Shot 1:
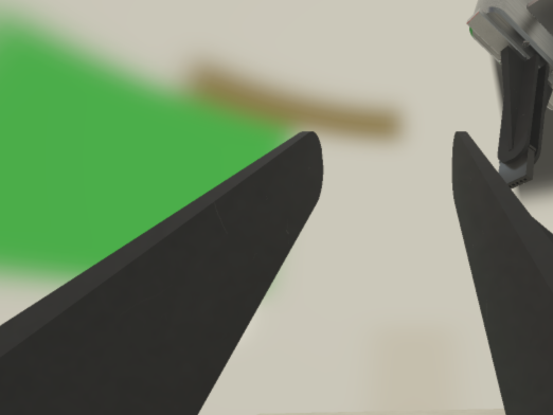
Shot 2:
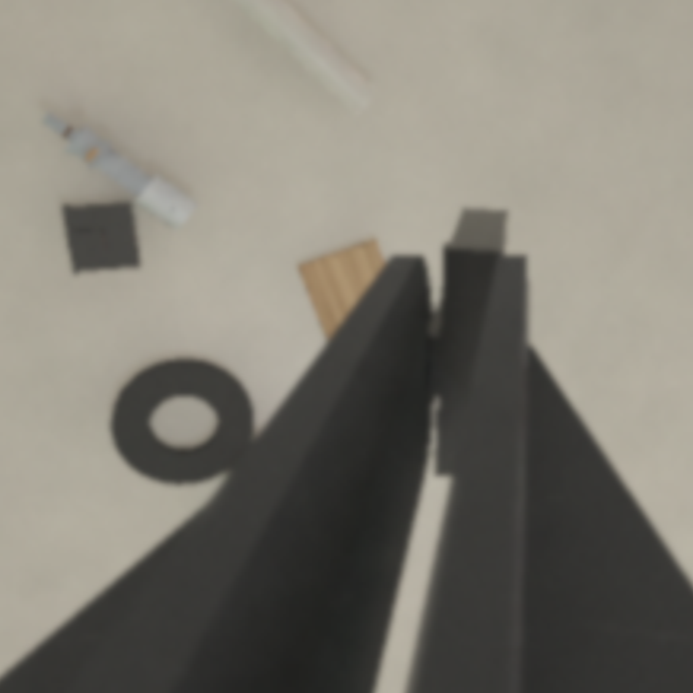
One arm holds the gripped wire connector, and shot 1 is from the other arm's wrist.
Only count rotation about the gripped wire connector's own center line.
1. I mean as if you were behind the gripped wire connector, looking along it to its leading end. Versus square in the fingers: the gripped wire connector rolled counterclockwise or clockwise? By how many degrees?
clockwise, 4.2°
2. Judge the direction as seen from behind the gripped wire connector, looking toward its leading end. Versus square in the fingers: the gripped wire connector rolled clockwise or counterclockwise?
clockwise
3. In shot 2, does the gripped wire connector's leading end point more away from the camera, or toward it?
away
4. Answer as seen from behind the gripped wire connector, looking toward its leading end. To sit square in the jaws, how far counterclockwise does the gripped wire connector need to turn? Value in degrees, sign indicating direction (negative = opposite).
4.2
